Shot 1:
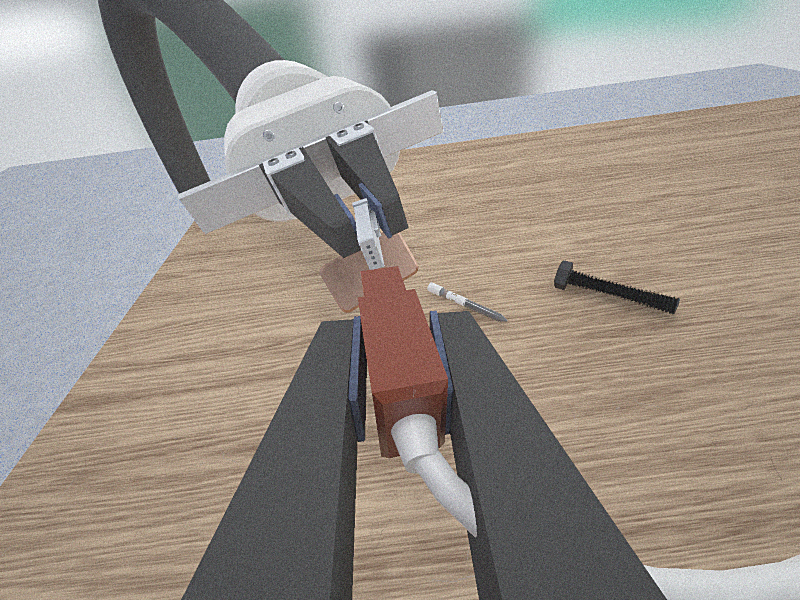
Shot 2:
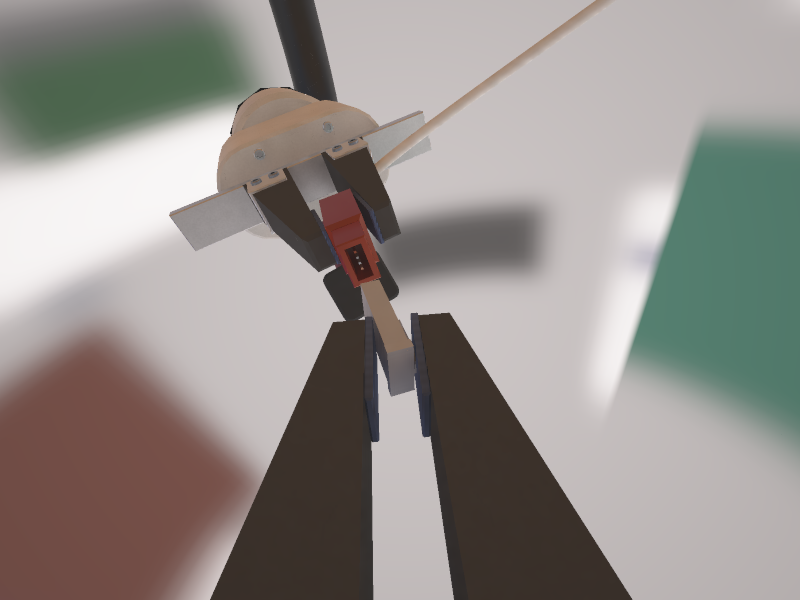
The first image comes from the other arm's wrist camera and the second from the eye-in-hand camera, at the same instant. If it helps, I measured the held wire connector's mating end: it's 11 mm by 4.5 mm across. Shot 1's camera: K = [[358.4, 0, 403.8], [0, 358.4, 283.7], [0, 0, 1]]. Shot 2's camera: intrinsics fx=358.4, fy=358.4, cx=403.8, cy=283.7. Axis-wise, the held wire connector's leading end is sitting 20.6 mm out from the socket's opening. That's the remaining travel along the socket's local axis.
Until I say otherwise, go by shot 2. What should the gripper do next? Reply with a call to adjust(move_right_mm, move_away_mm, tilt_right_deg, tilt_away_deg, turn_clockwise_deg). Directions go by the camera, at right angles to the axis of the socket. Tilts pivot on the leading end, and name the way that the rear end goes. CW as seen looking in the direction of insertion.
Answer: adjust(0.1, 1.4, -2, -3, -14)

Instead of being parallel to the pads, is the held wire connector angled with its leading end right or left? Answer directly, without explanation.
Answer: left

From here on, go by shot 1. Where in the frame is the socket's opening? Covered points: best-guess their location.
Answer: (381, 293)

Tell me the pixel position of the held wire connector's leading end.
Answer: (371, 255)

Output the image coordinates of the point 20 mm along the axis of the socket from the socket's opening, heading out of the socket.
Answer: (371, 252)

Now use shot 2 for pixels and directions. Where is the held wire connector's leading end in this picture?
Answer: (371, 299)

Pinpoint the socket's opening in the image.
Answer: (359, 262)

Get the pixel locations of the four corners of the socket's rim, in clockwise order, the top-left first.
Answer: (344, 249), (360, 243), (373, 275), (358, 281)

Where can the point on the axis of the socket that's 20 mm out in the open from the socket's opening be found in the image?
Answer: (373, 302)

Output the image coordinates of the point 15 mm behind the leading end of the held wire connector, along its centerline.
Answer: (388, 341)

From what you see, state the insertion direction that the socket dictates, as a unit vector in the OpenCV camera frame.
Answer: [-0.27, -0.53, 0.81]

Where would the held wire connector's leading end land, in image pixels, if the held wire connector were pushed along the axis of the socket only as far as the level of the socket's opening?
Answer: (357, 259)

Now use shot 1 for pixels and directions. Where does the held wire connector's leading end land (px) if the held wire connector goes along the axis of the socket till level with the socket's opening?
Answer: (381, 298)

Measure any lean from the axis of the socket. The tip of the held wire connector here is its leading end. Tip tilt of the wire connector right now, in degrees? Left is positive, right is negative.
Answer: +2°

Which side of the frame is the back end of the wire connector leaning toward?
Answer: Right
